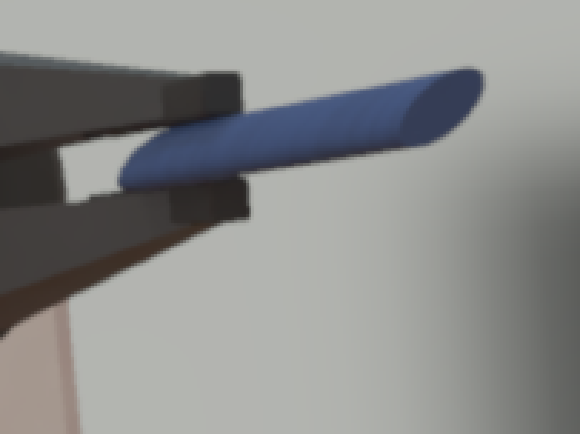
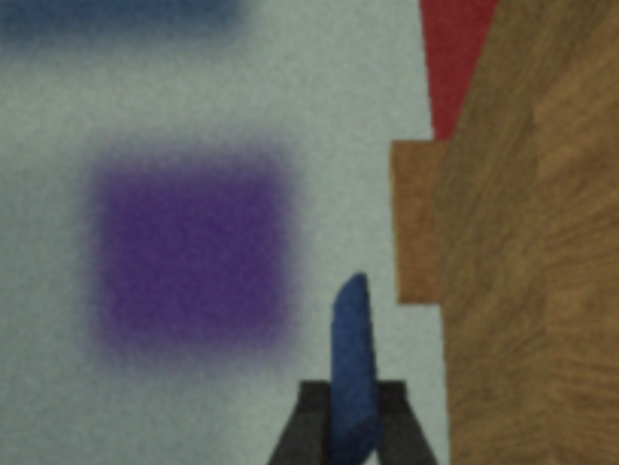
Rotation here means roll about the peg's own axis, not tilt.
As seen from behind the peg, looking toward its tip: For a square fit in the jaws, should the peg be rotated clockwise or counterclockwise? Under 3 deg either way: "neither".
counterclockwise
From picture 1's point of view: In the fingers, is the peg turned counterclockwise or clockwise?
counterclockwise
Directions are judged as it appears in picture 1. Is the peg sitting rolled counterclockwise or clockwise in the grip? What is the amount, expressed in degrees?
counterclockwise, 29 deg
